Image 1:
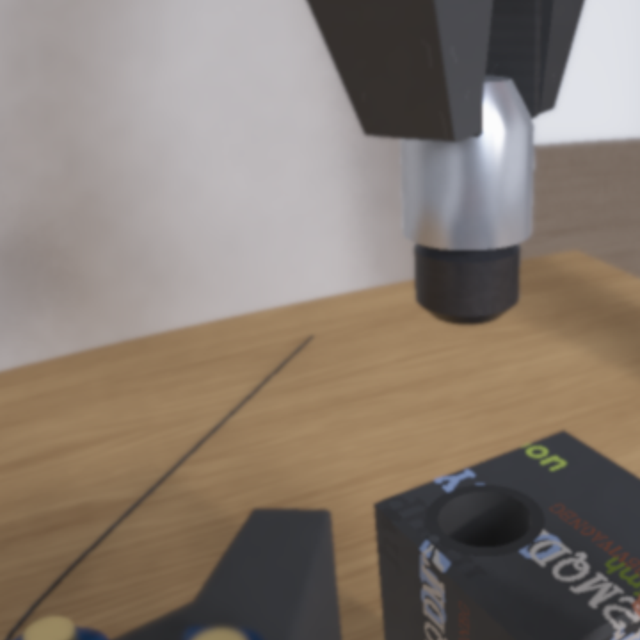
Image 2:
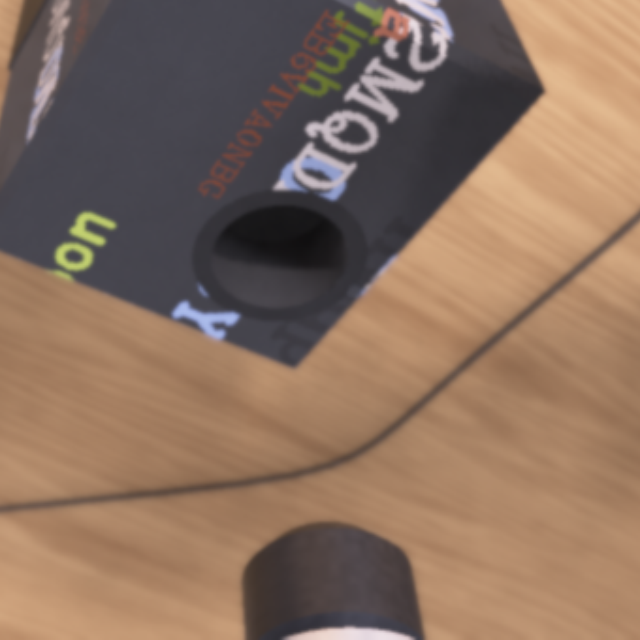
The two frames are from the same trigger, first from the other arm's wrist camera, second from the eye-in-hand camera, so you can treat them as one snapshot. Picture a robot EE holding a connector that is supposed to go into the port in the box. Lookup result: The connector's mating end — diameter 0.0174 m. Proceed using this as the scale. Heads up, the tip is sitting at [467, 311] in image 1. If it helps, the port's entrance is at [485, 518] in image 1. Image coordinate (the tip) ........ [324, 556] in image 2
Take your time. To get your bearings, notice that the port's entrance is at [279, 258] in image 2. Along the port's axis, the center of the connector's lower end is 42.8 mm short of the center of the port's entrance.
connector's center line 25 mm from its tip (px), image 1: [467, 163]
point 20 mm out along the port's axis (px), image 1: [486, 429]
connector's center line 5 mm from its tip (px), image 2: [329, 600]
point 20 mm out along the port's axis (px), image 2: [291, 370]
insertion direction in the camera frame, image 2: [0.00, -0.61, 0.79]
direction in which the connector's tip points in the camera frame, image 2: [0.00, -0.61, 0.79]
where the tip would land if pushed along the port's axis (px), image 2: [290, 275]
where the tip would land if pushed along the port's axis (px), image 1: [466, 518]
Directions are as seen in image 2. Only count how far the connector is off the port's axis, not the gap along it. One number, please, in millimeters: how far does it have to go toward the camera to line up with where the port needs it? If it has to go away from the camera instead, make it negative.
+3 mm
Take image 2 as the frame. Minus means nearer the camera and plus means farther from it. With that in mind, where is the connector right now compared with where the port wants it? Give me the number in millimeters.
+3 mm
